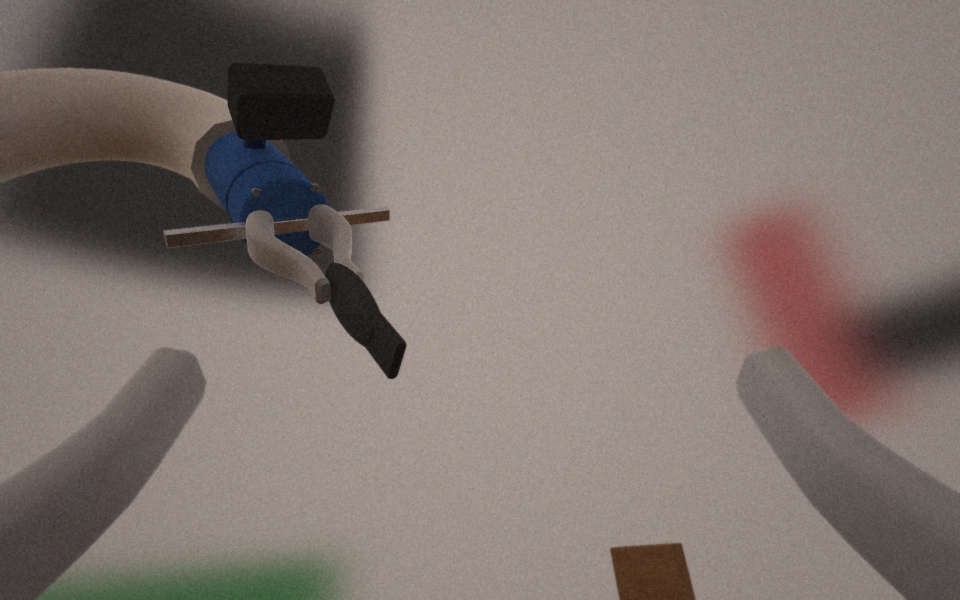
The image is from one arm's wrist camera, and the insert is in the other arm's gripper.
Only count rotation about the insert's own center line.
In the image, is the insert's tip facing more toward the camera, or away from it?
Toward

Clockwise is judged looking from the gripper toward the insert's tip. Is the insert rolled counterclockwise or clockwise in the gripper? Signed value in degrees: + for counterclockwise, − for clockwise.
12.6

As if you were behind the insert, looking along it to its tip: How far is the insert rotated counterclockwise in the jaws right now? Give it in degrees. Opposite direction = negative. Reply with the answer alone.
12.6

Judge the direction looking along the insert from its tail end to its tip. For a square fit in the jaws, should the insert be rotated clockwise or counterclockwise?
Clockwise
